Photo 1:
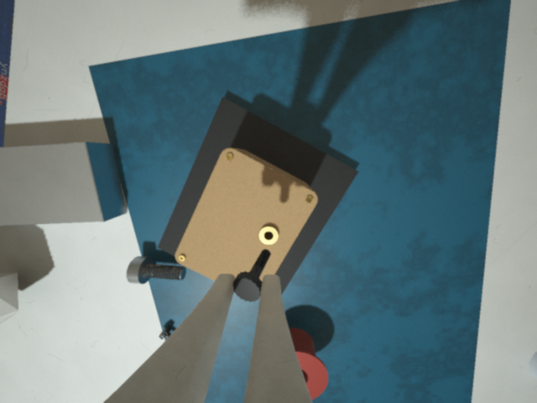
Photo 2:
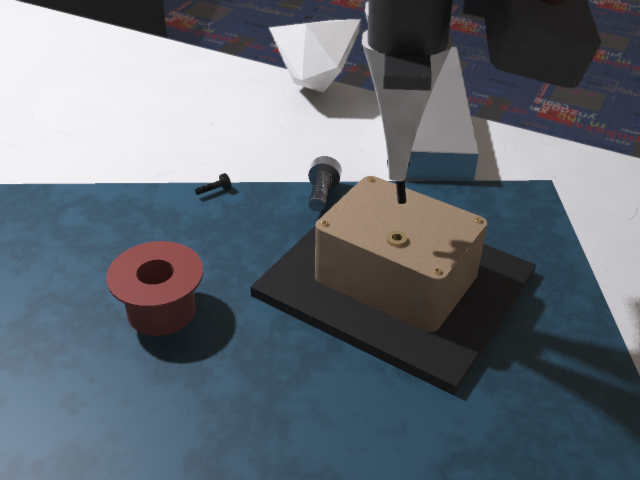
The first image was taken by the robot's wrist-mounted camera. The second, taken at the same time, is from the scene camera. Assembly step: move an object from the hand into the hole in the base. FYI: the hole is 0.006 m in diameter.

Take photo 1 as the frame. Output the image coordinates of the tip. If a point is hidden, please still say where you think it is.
(266, 253)

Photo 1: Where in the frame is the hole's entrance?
(268, 235)

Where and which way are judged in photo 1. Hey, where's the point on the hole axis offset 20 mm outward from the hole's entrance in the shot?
(266, 250)

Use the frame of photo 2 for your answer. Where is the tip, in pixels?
(402, 202)

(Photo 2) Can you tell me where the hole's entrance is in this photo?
(397, 237)

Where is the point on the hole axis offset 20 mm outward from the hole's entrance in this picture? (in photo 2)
(400, 208)

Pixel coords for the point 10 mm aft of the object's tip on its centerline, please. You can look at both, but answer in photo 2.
(400, 185)

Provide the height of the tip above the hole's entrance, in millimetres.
24.5 mm

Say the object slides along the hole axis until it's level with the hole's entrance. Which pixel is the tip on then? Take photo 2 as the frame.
(398, 237)

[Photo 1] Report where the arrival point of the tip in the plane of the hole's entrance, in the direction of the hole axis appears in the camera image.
(268, 234)

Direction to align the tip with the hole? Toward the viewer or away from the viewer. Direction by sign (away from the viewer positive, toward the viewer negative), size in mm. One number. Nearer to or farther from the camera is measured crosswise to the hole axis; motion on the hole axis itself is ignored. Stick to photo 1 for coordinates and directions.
0.8

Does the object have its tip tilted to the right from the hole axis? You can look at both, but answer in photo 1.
Yes

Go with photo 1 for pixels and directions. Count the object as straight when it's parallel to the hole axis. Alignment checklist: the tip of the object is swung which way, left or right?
right

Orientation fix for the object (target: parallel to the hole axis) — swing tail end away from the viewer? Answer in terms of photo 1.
No

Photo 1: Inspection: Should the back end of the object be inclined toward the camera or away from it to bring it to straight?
The back end should be inclined 12° toward the camera.

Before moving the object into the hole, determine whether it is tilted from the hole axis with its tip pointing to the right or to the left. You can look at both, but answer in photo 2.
Right

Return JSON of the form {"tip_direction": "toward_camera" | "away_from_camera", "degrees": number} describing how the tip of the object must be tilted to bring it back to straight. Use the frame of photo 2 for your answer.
{"tip_direction": "away_from_camera", "degrees": 15}

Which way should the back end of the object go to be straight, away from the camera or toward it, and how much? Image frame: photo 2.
Toward the camera, 15 degrees.
